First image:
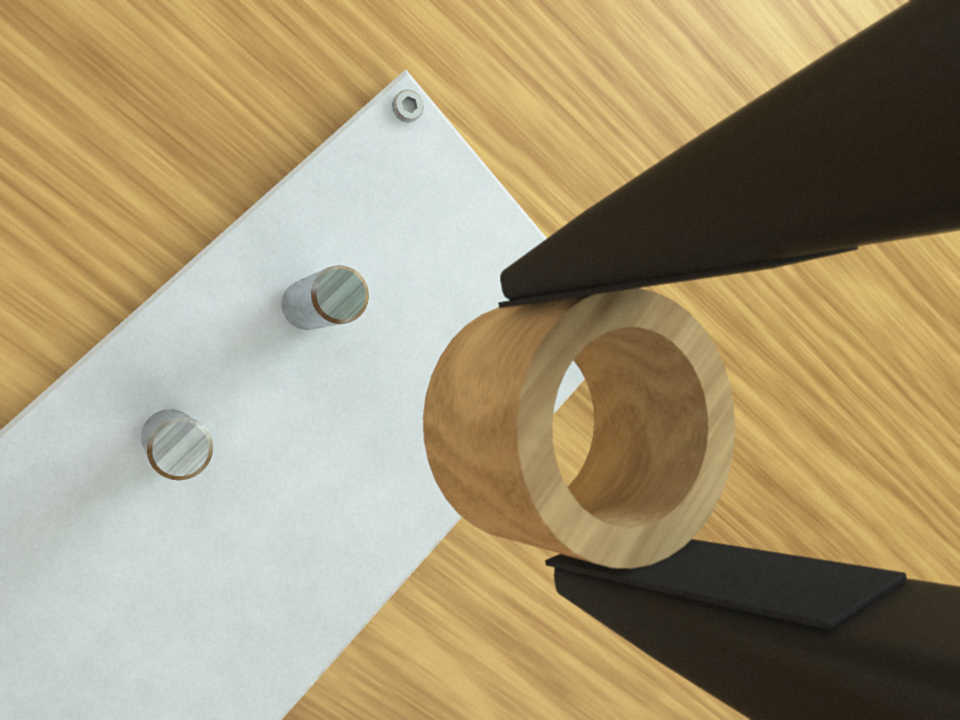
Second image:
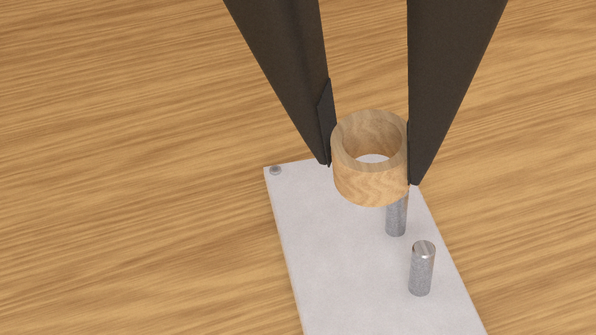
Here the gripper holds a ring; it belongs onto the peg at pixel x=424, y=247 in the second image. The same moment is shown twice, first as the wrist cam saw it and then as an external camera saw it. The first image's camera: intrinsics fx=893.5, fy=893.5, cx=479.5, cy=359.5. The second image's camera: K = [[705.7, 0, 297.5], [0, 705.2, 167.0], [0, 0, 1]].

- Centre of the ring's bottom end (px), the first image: [526, 421]
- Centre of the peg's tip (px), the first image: [341, 294]
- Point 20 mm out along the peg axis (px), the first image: [375, 283]
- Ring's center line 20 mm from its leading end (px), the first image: [634, 426]
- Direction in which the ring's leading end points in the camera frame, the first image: [-0.51, 0.03, 0.86]
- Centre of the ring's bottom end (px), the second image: [372, 175]
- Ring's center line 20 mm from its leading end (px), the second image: [371, 139]
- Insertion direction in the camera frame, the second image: [0.05, 0.72, 0.69]
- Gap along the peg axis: 42.8 mm
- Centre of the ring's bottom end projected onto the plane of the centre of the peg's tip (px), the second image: [369, 250]
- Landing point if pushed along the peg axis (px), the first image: [414, 406]

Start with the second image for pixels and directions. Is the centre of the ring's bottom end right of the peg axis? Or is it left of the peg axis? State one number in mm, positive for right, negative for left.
-21.6

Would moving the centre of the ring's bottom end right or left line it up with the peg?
Right

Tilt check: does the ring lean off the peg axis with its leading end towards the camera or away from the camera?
Away

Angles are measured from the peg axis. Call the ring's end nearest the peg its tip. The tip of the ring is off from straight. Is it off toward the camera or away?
away

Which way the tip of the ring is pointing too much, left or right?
It points too much to the right.

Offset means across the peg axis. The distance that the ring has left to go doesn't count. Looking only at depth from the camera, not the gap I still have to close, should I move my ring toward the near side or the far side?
Toward the far side.
